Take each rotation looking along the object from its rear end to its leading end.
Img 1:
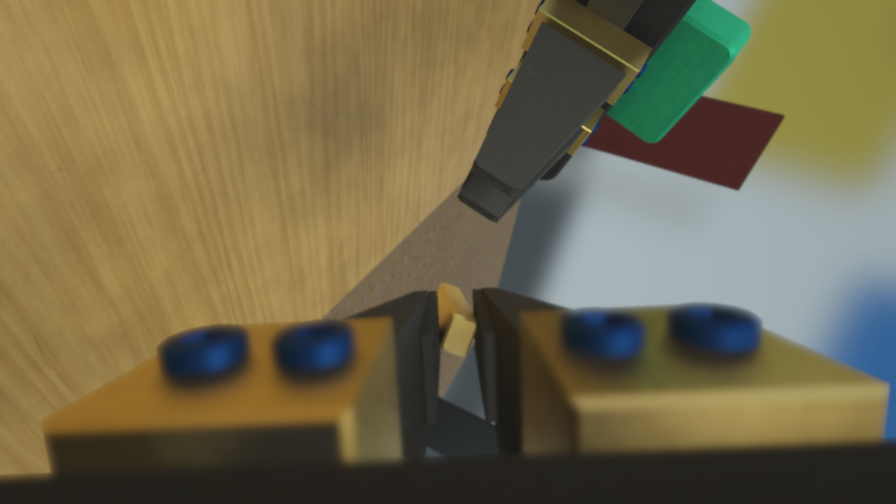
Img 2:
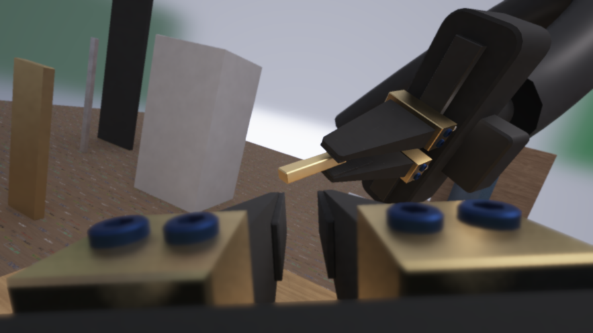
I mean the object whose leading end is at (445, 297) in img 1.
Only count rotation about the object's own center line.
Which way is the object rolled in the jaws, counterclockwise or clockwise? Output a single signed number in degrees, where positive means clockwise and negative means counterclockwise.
23
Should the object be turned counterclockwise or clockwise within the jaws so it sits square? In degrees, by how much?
counterclockwise, 23°
